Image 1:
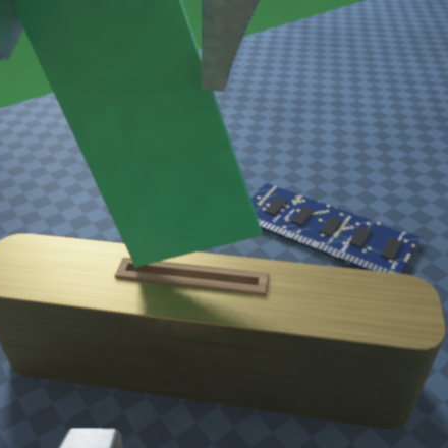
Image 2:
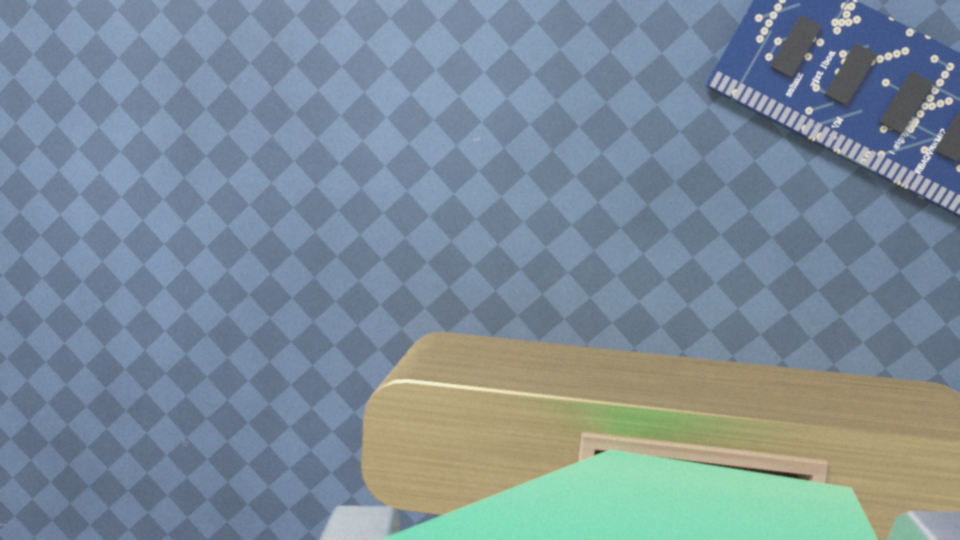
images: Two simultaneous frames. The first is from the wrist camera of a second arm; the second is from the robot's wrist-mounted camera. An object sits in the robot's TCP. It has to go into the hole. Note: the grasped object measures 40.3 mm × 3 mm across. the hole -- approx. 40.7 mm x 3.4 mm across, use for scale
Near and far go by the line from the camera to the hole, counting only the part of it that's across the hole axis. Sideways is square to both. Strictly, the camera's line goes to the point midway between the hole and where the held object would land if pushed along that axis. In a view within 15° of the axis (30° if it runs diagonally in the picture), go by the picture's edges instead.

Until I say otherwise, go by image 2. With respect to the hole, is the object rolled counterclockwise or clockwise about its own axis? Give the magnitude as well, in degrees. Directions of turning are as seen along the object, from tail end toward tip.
3 degrees counterclockwise

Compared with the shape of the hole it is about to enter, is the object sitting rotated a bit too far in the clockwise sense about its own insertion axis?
No

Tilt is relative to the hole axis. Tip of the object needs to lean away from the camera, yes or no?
No

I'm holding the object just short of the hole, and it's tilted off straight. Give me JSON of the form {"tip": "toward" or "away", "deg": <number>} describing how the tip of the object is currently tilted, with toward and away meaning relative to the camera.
{"tip": "away", "deg": 24}

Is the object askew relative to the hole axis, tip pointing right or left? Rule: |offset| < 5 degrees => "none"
Right

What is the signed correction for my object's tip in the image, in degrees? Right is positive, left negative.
-10°

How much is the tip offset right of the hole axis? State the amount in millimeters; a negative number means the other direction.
2.8

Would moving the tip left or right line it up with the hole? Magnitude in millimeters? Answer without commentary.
2.8 mm left

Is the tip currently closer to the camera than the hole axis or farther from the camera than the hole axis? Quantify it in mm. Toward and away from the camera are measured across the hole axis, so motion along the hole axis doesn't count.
1.4 mm closer
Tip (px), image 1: (196, 250)
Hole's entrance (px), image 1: (191, 273)
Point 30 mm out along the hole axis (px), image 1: (185, 193)
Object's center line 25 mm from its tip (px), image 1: (165, 172)
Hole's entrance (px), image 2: (700, 470)
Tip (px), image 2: (721, 475)
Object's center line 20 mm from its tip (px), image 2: (707, 493)
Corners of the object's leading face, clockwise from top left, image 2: (610, 449), (851, 487), (851, 506), (609, 465)
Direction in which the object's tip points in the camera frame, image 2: [0.44, 0.15, 0.88]
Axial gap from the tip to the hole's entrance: 7.4 mm
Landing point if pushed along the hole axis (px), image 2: (710, 457)
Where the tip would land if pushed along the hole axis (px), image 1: (198, 268)

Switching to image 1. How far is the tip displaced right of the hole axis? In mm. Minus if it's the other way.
2.2

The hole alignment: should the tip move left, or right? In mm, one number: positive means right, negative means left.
-2.2
